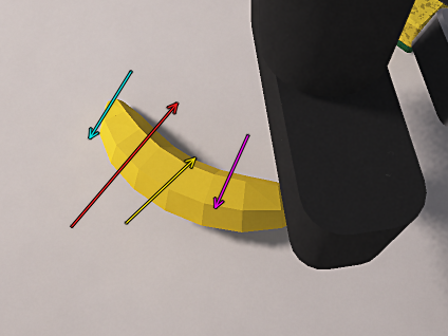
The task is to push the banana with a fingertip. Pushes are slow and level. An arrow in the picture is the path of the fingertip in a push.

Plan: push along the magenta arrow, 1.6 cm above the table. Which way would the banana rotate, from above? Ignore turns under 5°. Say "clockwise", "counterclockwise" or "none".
clockwise
